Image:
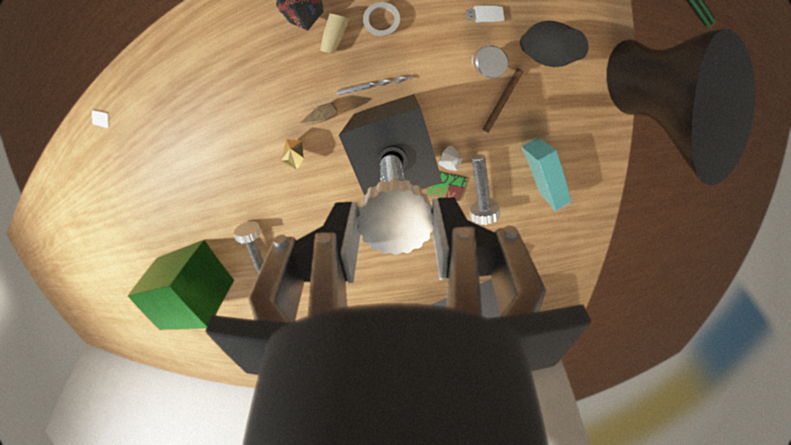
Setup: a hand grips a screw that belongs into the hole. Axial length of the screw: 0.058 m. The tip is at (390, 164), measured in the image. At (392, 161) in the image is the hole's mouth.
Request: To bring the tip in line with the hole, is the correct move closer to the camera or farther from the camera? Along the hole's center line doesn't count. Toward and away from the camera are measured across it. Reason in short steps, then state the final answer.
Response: Tip at (390, 164), hole at (392, 161)
Gap along the axis ≈ 14.3 mm
Pushed straight in, it lands at (391, 156)
Its miss has a component of 5.2 px closer to the camera
Scale that way ≈ 1.57 px/mm
Offset = 5.2 / 1.57 = 3.3 mm
So: farther

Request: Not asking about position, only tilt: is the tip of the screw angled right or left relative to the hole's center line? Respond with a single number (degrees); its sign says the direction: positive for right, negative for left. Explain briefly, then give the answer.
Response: Tip at (390, 164)
50 mm back along its center line: (394, 212)
If it were straight, that would be at (388, 212)
The difference has a component of 6.3 px right
At about 2.58 px/mm, that's 6.3 / 2.58 = 2.4 mm
Its rear end leans asin(2.4 / 50) = 3° that way, so its tip points left
So: -3

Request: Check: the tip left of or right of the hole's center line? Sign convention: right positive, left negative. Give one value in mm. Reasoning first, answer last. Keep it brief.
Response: Tip at (390, 164), hole at (392, 161)
Gap along the axis ≈ 14.3 mm
Pushed straight in, it lands at (391, 156)
Its miss has a component of 1.5 px left
Scale that way ≈ 1.69 px/mm
Offset = 1.5 / 1.69 = 0.9 mm
So: -0.9

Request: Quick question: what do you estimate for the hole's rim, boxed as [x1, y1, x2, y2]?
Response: [381, 150, 403, 171]

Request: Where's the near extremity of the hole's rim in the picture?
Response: (392, 150)

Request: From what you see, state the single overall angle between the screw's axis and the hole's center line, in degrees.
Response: 3
